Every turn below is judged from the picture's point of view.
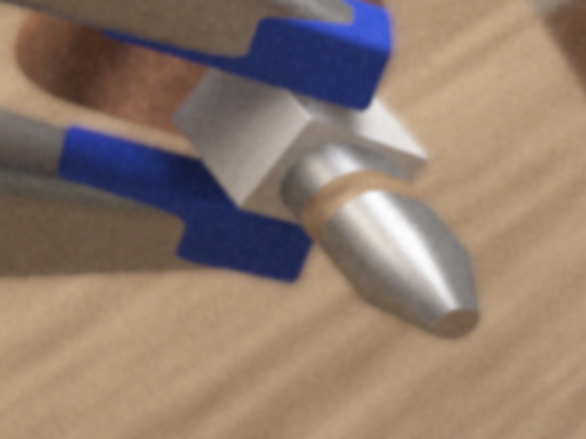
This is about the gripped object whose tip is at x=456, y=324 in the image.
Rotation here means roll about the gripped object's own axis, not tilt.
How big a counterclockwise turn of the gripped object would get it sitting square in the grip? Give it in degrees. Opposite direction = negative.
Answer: 19
